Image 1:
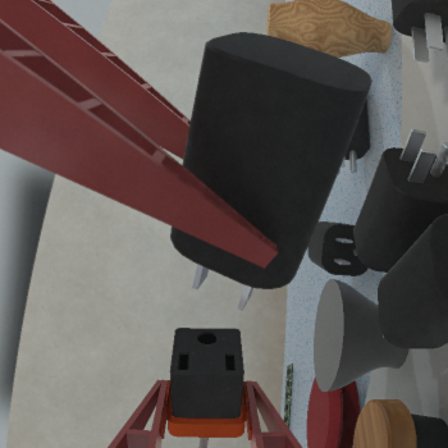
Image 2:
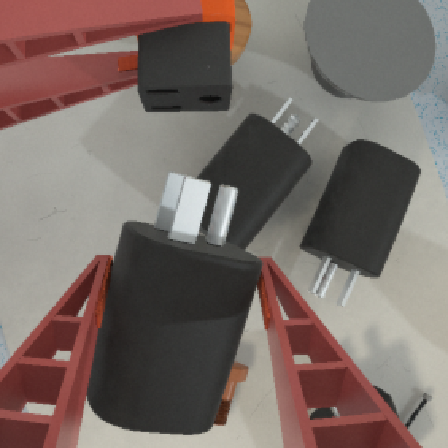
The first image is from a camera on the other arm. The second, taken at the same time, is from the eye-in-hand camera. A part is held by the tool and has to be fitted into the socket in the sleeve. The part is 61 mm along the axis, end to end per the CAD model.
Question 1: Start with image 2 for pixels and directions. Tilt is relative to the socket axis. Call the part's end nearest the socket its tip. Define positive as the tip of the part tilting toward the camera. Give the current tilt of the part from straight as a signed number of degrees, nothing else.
11
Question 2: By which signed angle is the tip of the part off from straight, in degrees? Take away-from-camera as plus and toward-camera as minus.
-11°
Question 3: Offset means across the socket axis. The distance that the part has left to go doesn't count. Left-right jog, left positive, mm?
5 mm
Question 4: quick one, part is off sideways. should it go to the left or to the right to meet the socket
to the left
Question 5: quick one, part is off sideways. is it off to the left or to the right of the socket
to the right
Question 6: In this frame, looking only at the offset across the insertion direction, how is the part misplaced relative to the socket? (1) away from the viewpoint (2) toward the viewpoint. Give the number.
1
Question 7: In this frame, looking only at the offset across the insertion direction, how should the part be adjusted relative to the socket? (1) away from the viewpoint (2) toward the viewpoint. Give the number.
2
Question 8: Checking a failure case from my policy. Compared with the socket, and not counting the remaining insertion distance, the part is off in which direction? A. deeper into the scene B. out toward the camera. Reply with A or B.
A
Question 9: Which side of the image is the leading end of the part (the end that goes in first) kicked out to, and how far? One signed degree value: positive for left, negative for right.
-16°
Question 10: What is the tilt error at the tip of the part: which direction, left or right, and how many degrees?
Right, 16°
